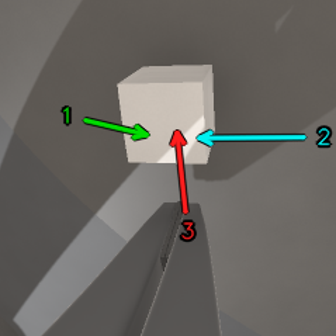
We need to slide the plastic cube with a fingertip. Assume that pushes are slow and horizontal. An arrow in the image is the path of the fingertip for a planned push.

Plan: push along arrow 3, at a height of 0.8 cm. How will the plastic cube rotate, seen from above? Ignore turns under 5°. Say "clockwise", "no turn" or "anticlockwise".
no turn

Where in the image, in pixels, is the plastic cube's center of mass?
(171, 111)

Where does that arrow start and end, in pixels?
From (185, 211) to (177, 132)
